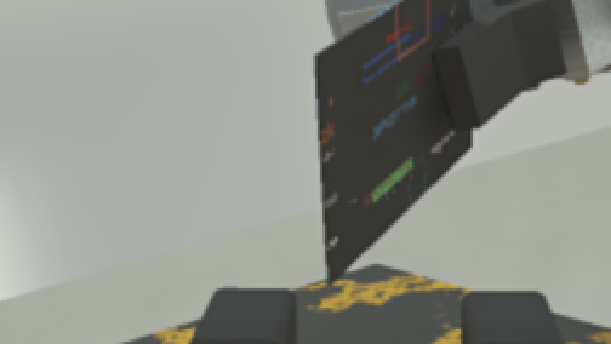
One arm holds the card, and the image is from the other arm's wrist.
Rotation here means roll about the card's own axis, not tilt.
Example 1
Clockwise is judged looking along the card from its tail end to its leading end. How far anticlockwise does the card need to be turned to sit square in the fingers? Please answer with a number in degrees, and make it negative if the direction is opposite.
-15.1
